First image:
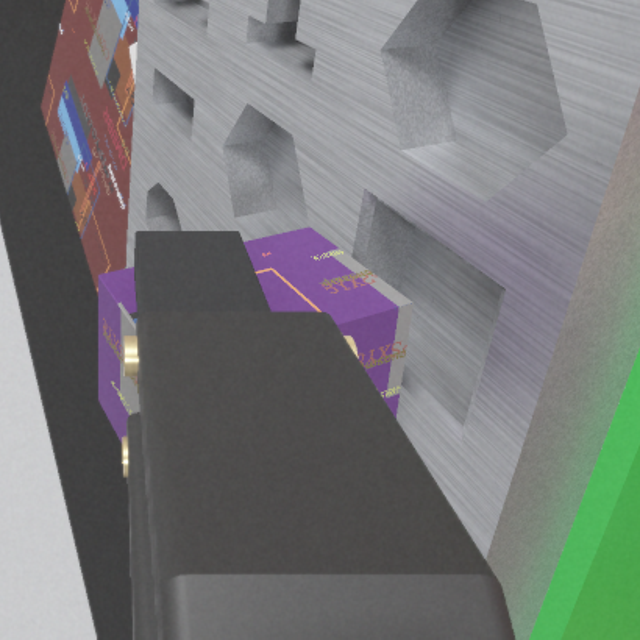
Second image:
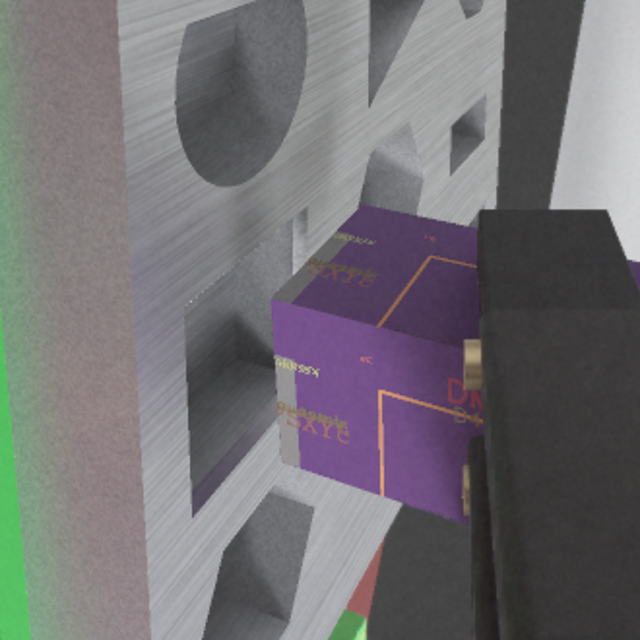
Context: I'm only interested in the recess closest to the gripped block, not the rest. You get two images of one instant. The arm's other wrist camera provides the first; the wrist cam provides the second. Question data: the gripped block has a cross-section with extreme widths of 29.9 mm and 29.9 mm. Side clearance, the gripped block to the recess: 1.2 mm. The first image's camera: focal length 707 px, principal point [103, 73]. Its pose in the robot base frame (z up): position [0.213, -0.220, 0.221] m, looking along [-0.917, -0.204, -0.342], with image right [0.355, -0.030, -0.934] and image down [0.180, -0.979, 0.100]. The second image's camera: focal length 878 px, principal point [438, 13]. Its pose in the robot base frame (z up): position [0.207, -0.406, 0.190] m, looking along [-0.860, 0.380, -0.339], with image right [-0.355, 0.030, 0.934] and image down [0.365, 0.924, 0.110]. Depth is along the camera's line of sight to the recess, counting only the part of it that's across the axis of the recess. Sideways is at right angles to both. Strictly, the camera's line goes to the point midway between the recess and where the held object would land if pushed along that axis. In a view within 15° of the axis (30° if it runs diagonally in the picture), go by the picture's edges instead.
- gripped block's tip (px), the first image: [350, 324]
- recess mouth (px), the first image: [410, 308]
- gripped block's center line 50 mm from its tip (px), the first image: [130, 388]
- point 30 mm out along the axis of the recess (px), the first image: [286, 341]
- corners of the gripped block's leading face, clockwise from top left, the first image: [310, 226], [414, 302], [394, 434], [299, 341]
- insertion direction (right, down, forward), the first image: [0.93, -0.10, 0.34]
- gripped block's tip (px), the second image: [323, 325]
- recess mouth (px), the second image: [254, 349]
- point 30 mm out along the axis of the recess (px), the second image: [420, 395]
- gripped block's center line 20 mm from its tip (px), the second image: [433, 354]
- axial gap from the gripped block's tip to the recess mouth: 11 mm
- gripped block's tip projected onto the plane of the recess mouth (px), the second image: [268, 310]
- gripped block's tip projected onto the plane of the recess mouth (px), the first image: [390, 313]
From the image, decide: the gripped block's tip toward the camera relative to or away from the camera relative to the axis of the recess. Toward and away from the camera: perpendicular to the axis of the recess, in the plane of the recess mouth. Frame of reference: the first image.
away
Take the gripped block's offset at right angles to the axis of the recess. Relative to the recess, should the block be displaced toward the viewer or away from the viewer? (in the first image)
Toward the viewer
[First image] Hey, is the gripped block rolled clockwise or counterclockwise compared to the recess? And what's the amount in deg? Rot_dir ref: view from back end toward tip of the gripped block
counterclockwise, 4°
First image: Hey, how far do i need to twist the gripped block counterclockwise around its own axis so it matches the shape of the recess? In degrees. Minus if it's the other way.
-4
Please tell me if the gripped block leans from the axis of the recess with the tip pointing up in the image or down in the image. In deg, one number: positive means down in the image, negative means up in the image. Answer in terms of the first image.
-1
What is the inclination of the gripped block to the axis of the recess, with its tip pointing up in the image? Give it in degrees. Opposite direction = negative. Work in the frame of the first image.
1
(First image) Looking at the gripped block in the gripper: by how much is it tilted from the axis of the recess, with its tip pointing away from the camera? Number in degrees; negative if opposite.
1
